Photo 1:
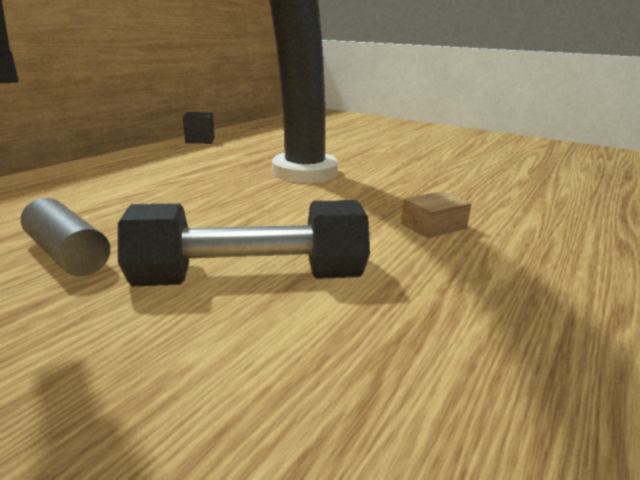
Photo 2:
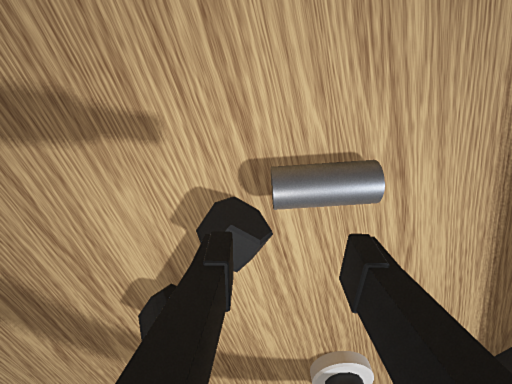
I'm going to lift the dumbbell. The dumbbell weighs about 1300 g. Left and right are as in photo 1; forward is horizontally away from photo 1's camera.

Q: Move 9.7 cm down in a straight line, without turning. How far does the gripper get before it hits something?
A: All the way
